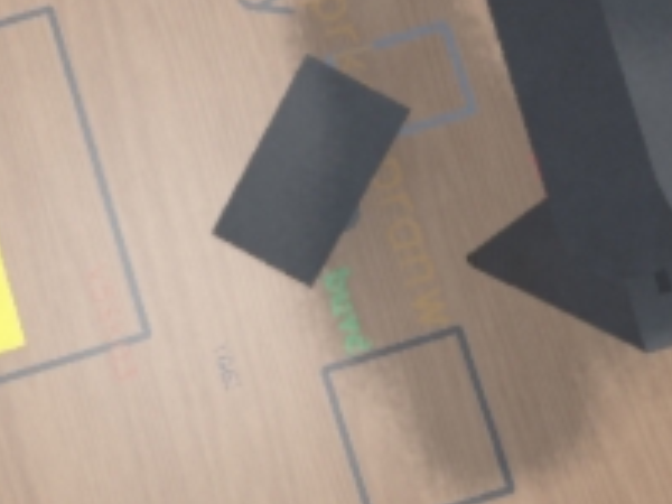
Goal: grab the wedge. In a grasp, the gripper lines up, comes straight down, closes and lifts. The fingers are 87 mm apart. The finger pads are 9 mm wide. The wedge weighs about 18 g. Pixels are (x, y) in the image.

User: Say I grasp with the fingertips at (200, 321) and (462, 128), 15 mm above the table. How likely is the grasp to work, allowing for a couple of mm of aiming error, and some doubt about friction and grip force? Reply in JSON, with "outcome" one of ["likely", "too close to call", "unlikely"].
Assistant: {"outcome": "unlikely"}
